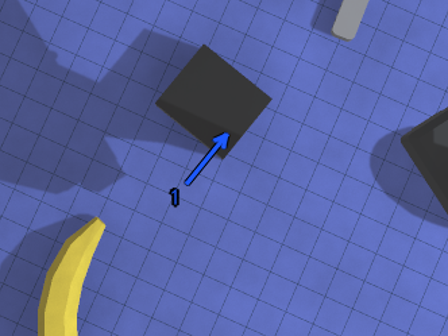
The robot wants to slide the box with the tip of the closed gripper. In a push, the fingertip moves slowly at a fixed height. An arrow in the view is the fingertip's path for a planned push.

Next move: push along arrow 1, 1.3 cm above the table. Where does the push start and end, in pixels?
From (187, 183) to (226, 135)

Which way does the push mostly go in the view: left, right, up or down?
up

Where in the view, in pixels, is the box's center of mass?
(213, 102)

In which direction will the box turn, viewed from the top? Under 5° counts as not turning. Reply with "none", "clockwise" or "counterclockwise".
counterclockwise
